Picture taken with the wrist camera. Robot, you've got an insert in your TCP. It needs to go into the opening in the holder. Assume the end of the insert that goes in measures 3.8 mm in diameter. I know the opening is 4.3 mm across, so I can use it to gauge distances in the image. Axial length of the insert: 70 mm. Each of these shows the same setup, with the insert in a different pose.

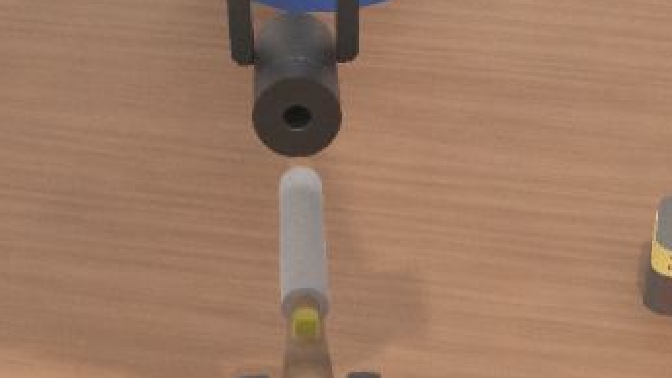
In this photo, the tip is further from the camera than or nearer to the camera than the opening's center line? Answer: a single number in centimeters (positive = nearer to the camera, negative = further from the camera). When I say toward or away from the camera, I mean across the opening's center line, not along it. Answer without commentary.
0.01
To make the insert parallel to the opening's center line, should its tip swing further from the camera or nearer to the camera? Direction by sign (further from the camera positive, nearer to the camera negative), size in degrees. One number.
0
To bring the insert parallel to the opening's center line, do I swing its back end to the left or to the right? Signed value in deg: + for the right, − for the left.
0
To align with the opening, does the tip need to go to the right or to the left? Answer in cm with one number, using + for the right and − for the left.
-0.02

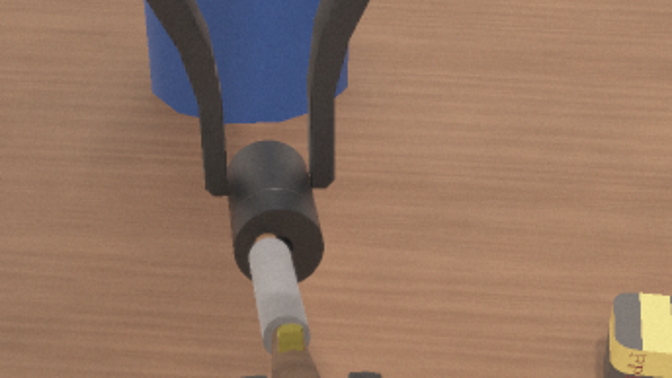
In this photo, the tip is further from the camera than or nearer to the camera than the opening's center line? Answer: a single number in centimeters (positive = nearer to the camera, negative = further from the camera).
0.22
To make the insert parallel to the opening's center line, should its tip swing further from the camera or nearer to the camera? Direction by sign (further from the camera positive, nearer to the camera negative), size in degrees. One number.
-10
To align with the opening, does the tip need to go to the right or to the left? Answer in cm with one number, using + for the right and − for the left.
0.17

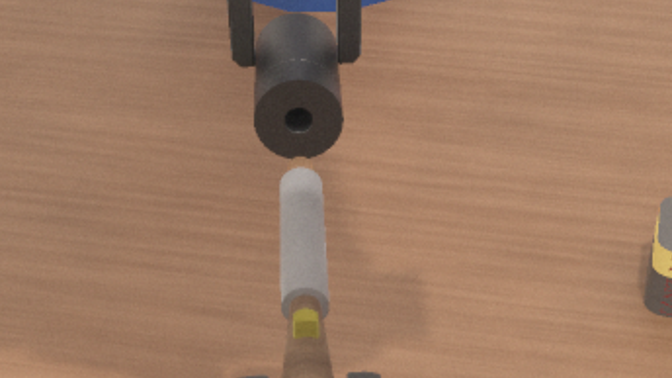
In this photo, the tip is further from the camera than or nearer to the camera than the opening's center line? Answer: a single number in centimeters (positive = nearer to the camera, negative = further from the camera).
0.00
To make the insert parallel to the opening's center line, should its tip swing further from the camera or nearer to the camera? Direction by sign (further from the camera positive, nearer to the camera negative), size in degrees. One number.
0
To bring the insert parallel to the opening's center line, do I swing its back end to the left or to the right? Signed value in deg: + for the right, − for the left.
0
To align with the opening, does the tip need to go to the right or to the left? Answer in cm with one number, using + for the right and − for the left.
0.00

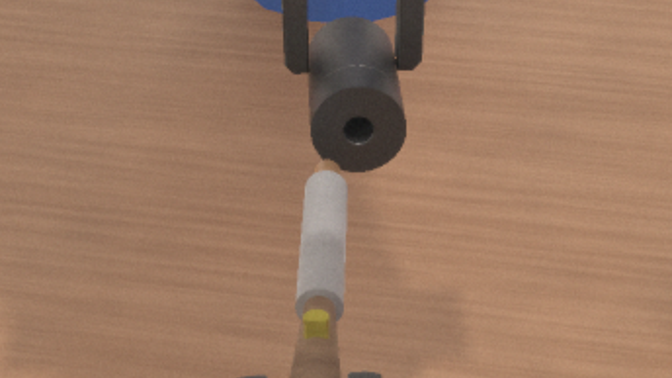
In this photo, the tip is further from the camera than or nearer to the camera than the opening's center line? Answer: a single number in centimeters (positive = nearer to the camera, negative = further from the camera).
-0.54
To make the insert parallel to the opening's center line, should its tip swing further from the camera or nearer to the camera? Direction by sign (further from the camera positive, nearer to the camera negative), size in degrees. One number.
0
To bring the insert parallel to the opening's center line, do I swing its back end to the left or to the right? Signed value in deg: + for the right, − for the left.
4
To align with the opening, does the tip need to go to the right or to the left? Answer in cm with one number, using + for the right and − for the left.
0.50

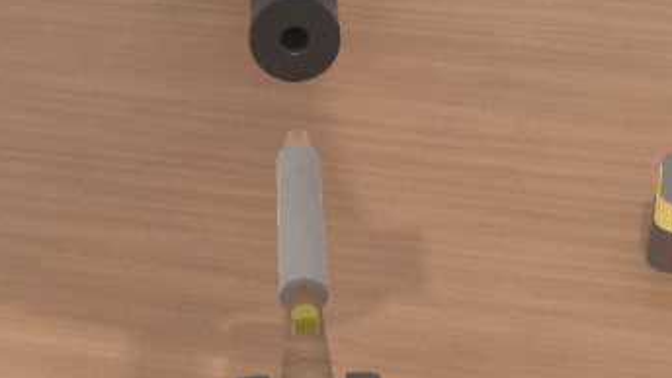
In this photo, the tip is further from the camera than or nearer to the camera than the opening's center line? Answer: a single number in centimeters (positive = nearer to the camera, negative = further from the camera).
-0.68
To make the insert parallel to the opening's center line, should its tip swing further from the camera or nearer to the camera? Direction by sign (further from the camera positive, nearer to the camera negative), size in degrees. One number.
5
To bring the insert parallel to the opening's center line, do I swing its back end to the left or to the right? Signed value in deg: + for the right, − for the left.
0

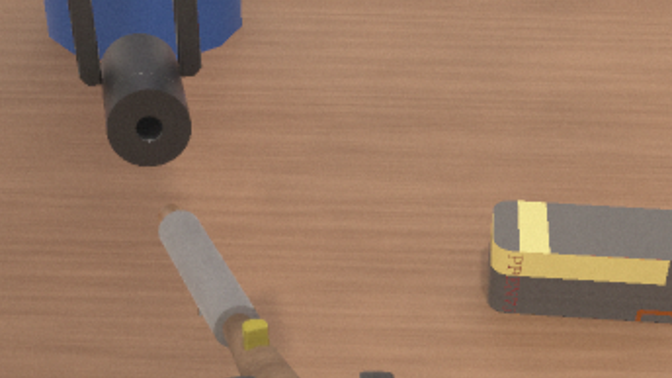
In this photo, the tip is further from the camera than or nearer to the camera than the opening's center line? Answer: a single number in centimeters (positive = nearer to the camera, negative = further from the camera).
-0.06
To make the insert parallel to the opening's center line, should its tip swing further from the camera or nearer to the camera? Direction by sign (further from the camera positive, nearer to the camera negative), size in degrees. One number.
-3
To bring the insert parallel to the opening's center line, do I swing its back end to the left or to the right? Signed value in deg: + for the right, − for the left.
-10
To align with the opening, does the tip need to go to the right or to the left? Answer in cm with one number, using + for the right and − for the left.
-0.10

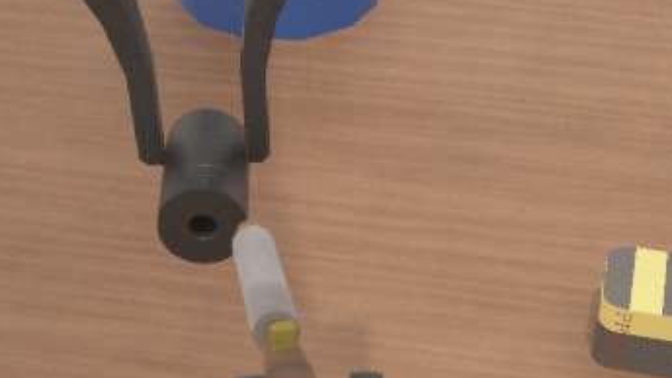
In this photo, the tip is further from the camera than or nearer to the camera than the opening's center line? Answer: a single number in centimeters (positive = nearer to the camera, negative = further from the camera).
0.20
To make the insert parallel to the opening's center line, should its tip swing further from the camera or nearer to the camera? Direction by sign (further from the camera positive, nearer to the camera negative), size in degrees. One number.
-13
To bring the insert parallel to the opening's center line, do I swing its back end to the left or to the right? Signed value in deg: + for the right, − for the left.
-6
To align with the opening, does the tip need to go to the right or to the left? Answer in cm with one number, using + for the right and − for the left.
-0.70

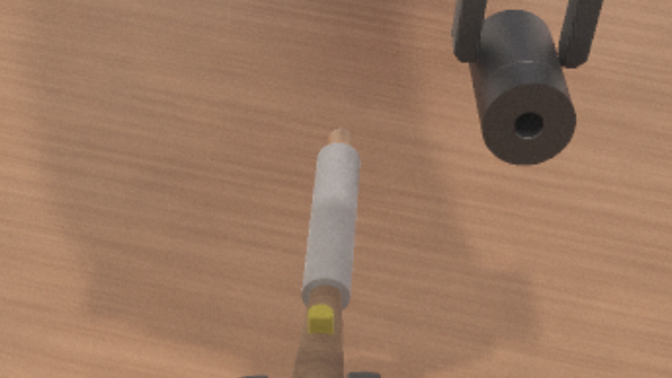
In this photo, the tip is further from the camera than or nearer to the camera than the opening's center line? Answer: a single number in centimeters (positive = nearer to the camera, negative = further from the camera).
0.57
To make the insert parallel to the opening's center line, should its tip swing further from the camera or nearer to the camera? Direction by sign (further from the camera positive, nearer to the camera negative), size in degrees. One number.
3
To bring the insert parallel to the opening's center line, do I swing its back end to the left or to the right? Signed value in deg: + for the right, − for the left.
5
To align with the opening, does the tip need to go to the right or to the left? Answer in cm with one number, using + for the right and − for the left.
2.73
